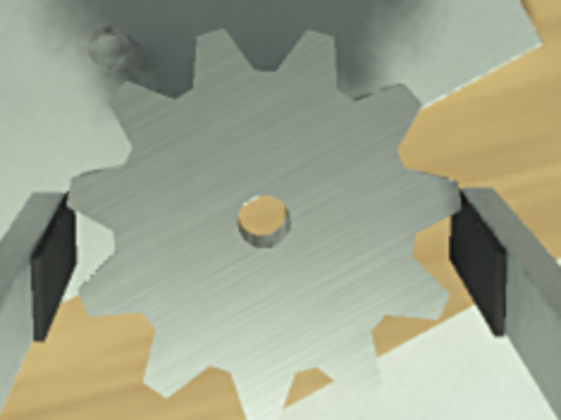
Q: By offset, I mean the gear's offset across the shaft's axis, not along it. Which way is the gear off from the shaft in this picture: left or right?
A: right
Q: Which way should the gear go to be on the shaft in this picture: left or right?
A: left
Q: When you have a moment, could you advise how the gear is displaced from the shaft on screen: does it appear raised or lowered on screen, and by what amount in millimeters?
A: Lowered, 22.7 mm
